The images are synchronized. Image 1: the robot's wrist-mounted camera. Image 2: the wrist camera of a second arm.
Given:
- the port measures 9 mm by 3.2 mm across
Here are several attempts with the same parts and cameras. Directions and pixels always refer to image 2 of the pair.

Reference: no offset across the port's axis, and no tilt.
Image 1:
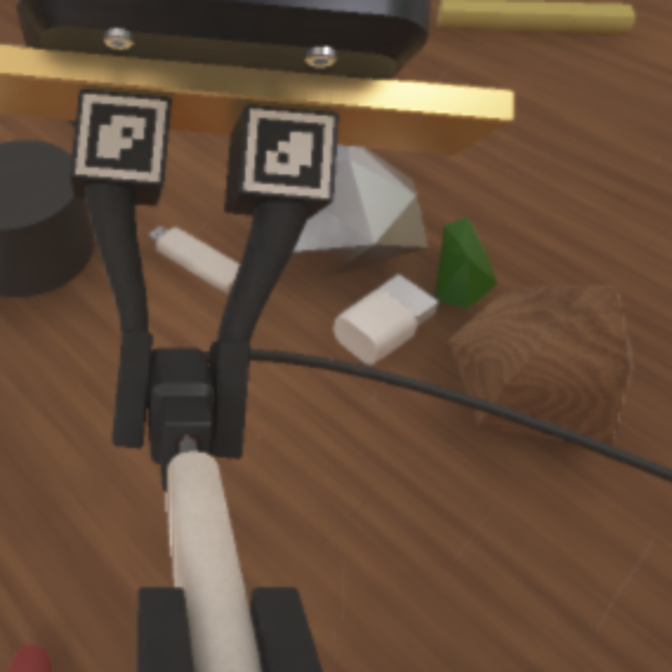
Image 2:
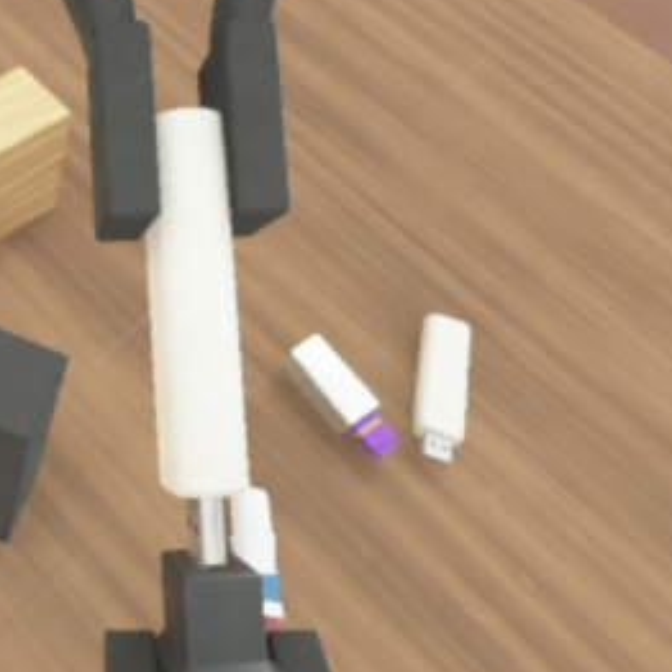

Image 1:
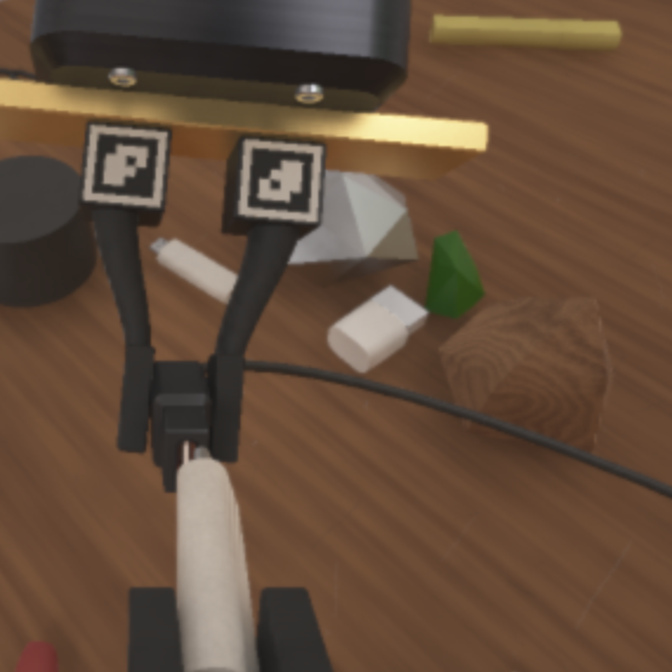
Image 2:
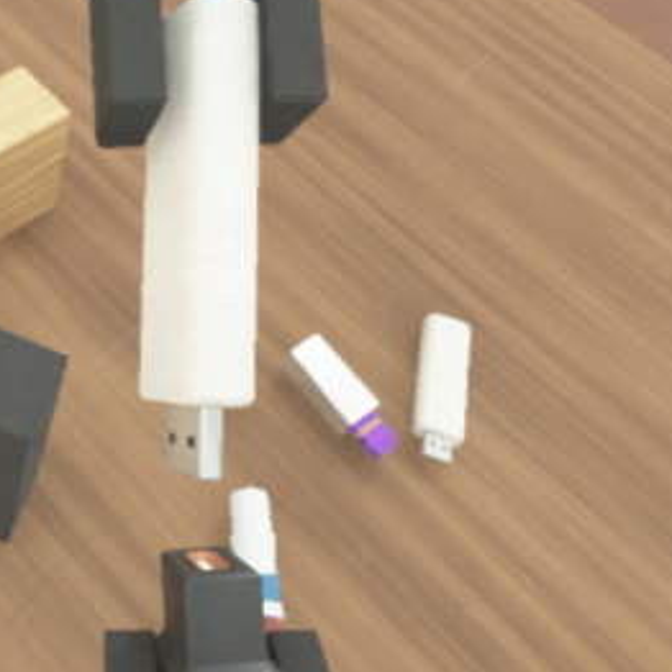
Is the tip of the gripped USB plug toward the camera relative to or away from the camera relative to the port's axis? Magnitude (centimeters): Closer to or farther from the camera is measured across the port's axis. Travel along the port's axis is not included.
Toward, 0.60 cm
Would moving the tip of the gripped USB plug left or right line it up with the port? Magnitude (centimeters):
Right, 0.10 cm
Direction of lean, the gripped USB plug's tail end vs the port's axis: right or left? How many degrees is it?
Right, 5.0°
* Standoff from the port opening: 0.93 cm

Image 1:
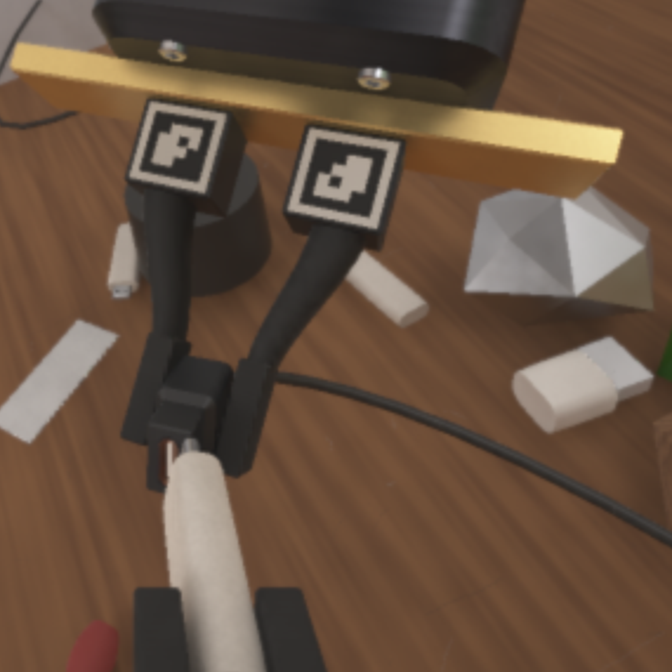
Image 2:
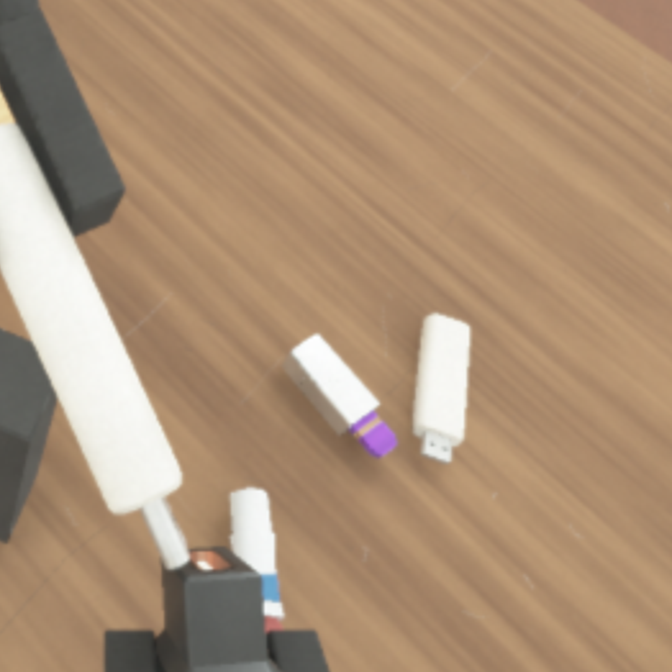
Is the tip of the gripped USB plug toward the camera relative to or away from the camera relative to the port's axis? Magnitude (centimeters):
Toward, 0.30 cm
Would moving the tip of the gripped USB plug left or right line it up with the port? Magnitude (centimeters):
Right, 0.30 cm
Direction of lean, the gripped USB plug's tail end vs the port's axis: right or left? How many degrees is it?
Left, 21.6°
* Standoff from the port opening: 0.10 cm

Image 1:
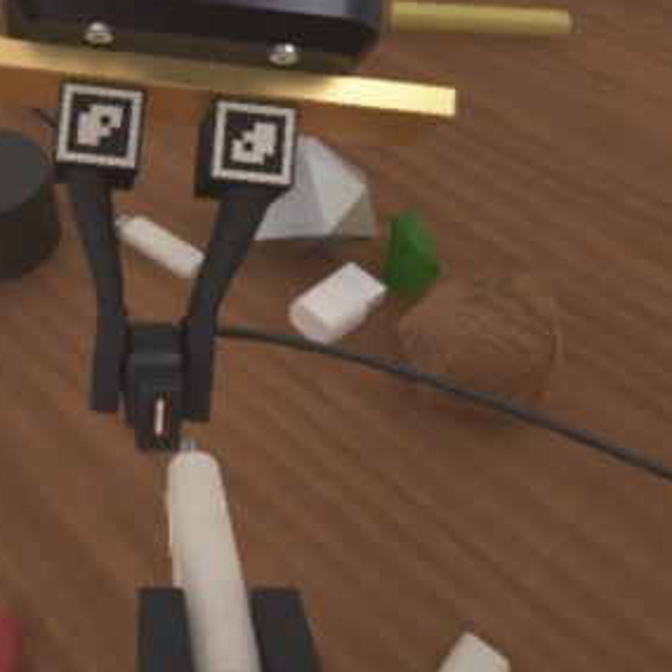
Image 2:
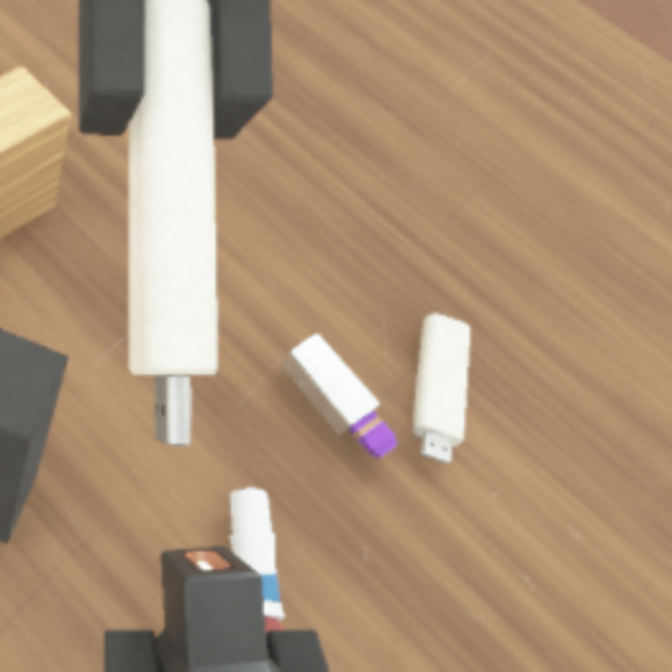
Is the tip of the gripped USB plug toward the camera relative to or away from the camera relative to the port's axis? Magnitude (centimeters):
Toward, 0.12 cm
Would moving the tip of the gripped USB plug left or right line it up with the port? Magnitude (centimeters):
Right, 0.28 cm
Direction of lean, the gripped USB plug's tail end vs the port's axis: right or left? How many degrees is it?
Right, 2.9°
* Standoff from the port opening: 1.20 cm

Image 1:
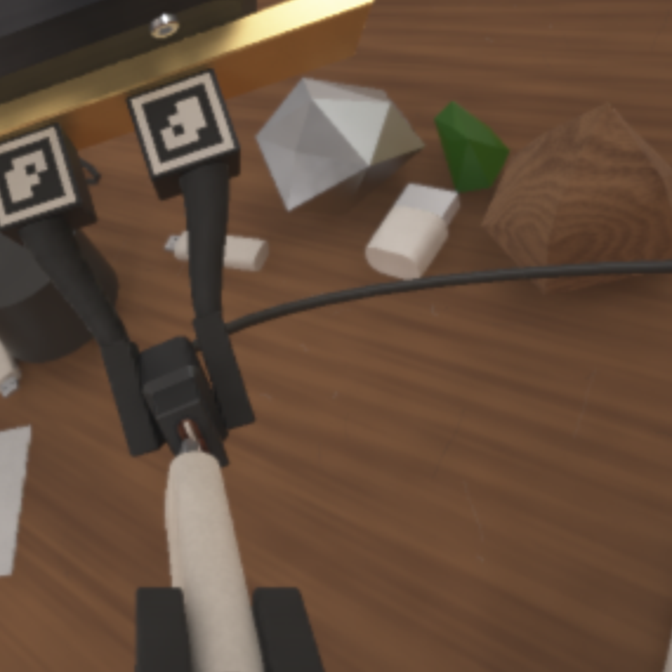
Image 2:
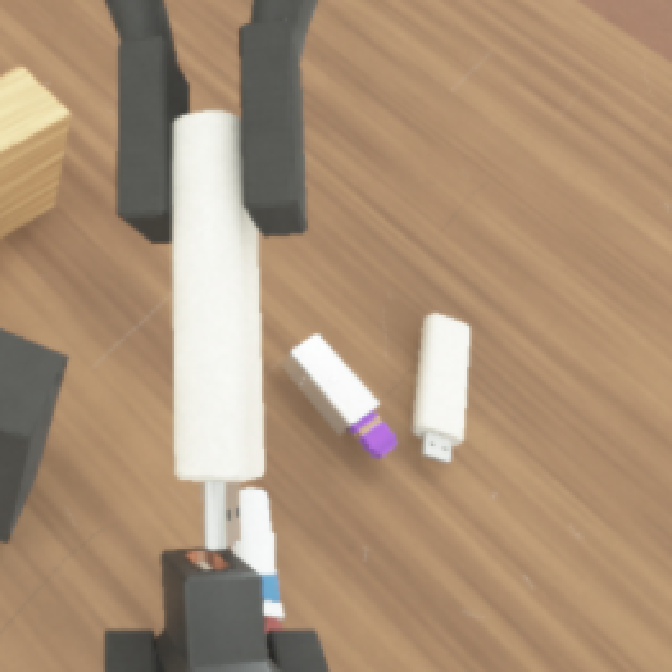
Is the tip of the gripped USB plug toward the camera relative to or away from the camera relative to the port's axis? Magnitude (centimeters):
Away, 0.23 cm
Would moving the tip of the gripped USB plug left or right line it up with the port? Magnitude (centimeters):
Left, 0.16 cm
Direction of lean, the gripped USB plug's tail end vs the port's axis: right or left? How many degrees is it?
Right, 2.8°
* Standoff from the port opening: 0.09 cm

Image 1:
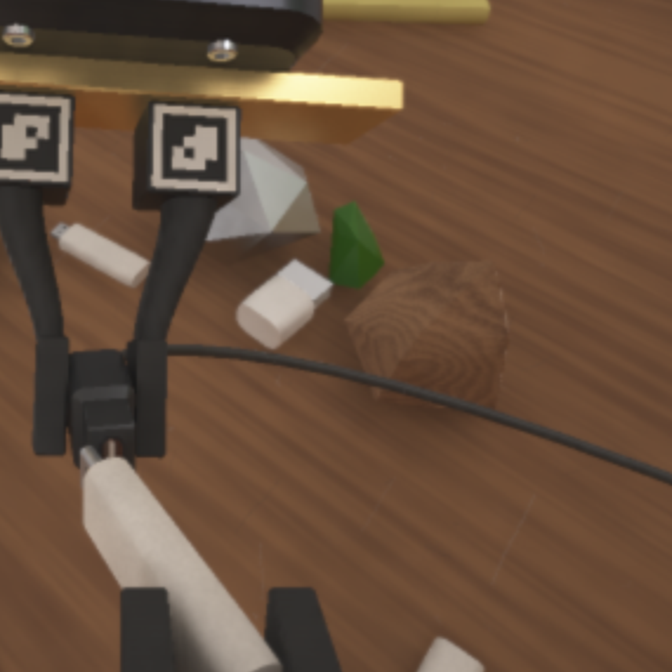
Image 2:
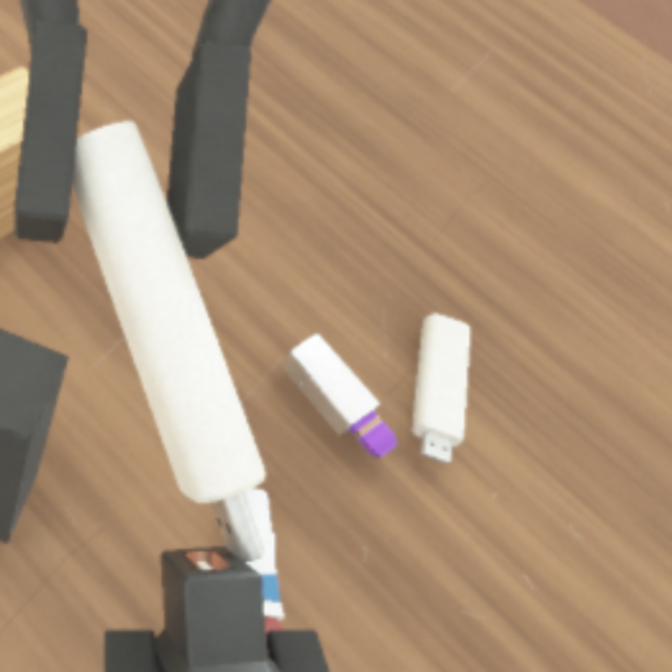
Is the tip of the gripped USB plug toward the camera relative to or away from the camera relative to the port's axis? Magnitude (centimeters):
Away, 0.10 cm
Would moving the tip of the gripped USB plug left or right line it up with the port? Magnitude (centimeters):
Left, 0.40 cm
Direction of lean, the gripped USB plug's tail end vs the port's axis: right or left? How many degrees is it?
Left, 16.3°
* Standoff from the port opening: 0.05 cm
